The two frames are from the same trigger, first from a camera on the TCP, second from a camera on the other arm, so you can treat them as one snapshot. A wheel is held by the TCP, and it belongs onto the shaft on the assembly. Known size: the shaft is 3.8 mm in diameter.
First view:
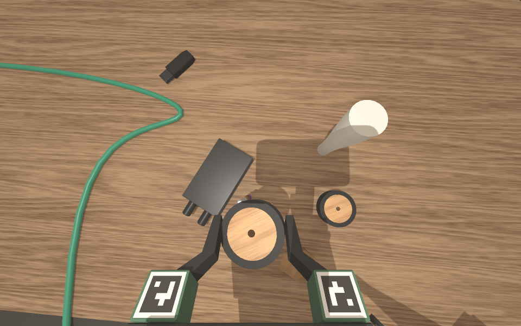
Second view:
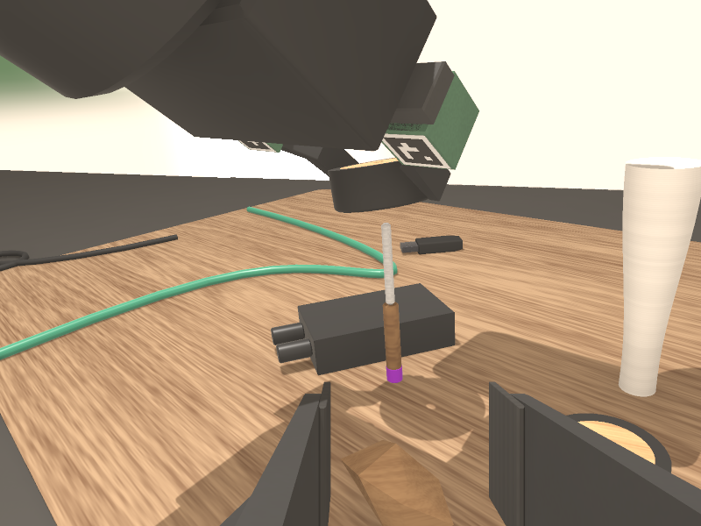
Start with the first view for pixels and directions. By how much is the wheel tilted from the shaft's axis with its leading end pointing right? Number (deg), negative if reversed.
+8.0
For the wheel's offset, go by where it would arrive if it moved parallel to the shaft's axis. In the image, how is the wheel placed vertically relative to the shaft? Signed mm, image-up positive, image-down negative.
-14.7 mm
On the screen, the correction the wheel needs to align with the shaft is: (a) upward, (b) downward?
(a) upward
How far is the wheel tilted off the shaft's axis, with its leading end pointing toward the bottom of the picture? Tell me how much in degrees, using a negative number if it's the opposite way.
+1.4
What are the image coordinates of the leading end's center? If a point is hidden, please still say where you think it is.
(256, 228)
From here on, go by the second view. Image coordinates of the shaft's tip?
(385, 223)
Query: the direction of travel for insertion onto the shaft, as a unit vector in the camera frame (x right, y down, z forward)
[0.08, 0.94, 0.34]
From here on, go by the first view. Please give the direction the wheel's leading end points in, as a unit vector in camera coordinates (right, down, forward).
[0.17, 0.17, 0.97]
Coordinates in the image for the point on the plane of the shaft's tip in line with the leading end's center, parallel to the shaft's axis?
(257, 224)
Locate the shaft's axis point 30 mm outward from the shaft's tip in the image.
(231, 206)
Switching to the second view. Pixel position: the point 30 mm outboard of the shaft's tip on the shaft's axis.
(381, 145)
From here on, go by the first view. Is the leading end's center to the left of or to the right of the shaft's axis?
Right
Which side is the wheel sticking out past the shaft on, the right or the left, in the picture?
right
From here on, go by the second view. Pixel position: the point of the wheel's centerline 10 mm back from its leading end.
(380, 174)
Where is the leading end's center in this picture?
(384, 202)
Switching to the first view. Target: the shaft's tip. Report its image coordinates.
(239, 202)
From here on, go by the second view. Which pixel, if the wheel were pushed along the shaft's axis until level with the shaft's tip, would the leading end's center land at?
(386, 237)
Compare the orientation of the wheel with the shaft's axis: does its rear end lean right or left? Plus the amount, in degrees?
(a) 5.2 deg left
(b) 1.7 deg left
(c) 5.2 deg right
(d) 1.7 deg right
a
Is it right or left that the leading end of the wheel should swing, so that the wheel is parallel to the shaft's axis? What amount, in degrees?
Left, 5.2 deg
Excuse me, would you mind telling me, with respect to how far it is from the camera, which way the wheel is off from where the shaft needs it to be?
Too near the camera
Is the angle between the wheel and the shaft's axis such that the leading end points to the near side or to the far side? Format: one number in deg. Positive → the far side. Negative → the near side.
-6.3
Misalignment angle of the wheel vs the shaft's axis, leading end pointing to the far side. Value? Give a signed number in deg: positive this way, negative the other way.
-6.3
